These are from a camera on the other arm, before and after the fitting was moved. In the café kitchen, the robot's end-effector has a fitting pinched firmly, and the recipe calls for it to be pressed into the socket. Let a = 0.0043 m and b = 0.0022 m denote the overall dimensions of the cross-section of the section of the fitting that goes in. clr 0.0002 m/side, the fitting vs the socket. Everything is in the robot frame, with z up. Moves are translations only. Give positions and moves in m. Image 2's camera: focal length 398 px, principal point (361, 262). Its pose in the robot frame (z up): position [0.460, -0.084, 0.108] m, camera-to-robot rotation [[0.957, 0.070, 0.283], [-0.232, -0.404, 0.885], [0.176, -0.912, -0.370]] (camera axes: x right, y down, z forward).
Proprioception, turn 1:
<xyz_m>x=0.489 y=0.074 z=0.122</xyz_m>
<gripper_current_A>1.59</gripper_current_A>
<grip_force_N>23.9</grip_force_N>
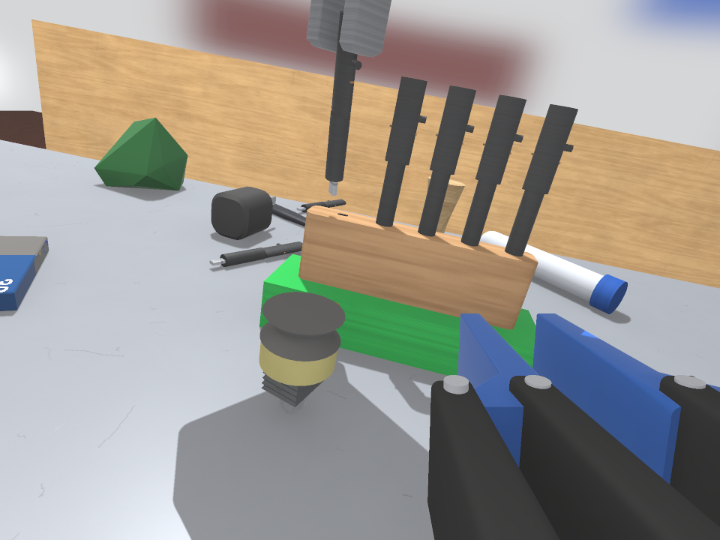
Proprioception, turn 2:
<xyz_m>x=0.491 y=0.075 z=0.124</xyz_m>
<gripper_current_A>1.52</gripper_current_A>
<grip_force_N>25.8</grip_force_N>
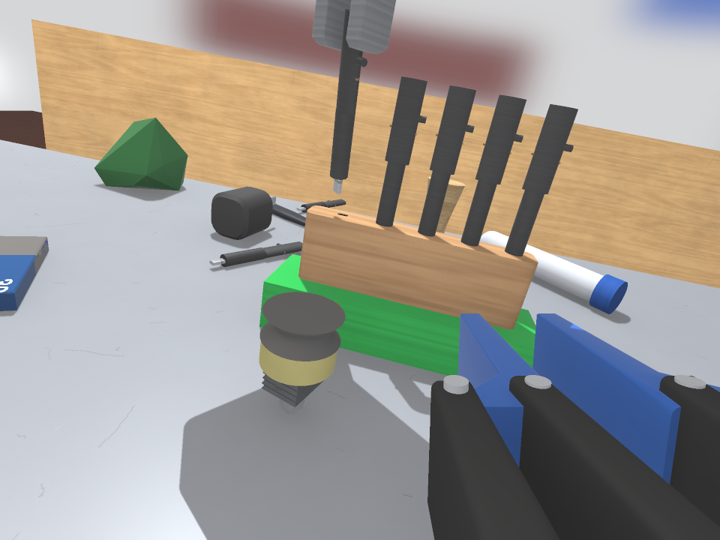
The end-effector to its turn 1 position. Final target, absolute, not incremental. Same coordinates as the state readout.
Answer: x=0.489 y=0.074 z=0.122
